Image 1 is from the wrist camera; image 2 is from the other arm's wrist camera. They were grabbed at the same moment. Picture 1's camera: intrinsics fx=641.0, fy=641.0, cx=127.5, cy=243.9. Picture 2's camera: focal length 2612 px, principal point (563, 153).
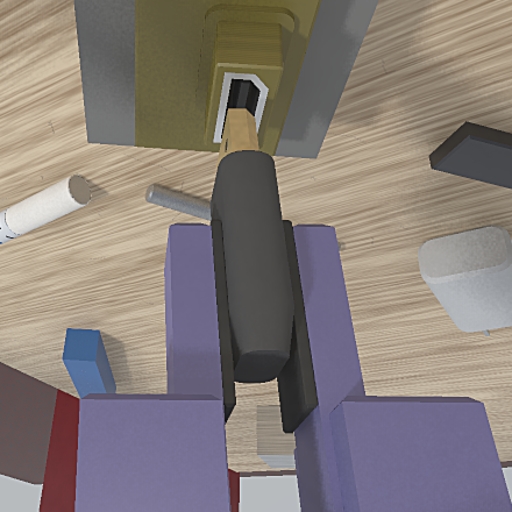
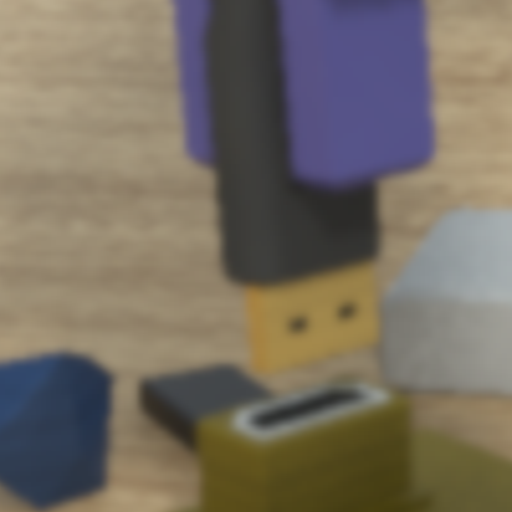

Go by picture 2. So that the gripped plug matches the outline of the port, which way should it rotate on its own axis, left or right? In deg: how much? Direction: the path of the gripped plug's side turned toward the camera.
right, 1°
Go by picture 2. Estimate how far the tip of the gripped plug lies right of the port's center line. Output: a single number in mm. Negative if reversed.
0.6
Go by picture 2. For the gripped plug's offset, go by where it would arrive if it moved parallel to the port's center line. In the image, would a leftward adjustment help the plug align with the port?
Yes
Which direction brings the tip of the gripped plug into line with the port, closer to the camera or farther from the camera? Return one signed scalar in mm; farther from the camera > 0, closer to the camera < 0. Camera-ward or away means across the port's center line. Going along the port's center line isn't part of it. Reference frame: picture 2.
0.4
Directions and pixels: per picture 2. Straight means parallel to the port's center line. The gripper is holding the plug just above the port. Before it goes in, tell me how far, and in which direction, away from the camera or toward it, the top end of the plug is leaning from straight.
4 degrees, away from the camera
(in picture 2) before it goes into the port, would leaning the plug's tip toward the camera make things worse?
yes
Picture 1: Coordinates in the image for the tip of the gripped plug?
(235, 137)
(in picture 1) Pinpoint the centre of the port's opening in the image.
(240, 111)
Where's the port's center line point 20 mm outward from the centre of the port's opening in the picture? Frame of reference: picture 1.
(239, 211)
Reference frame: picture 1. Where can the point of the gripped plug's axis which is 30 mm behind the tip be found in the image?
(252, 306)
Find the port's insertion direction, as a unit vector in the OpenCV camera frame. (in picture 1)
[0.10, -0.86, 0.50]
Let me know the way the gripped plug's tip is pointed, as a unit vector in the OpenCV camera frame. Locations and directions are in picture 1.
[0.01, -0.86, 0.51]
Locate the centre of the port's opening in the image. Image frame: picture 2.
(305, 408)
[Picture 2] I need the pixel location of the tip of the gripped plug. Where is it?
(311, 356)
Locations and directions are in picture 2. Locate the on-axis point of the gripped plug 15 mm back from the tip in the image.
(299, 208)
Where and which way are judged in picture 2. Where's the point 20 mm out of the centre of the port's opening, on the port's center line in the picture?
(301, 215)
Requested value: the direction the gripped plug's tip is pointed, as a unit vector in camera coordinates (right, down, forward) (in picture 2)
[0.06, 0.98, 0.19]
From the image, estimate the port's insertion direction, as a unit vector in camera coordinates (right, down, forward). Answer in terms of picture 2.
[-0.01, 0.97, 0.25]
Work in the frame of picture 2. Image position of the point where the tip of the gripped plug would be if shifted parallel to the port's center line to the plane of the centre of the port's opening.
(312, 409)
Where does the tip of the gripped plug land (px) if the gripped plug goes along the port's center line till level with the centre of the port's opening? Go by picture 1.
(236, 111)
